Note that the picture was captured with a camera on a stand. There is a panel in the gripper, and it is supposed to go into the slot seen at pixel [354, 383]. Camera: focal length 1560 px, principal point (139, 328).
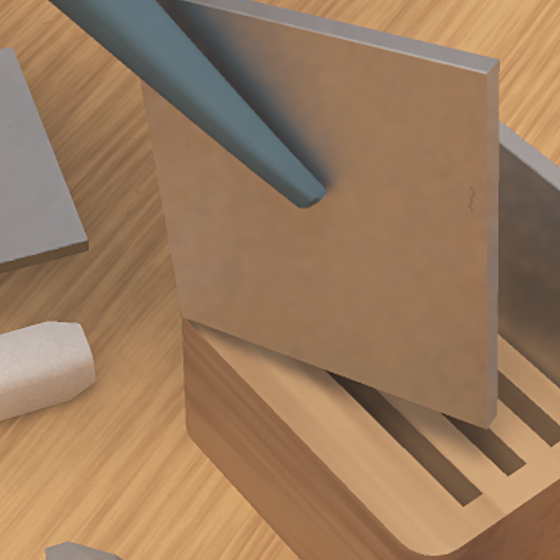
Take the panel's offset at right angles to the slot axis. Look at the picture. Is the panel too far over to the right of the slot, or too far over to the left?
left
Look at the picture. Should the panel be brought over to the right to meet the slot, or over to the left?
right
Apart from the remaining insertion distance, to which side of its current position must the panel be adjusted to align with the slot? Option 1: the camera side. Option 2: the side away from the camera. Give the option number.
2
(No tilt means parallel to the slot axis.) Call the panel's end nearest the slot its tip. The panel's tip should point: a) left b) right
a
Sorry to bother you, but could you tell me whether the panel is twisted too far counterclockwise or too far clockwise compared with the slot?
Counterclockwise
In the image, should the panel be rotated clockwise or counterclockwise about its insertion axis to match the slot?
clockwise
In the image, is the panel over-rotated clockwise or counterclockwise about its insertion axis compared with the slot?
counterclockwise
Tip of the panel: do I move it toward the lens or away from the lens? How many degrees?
Away from the lens, 7°
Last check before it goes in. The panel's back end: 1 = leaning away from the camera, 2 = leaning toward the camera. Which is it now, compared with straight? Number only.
1
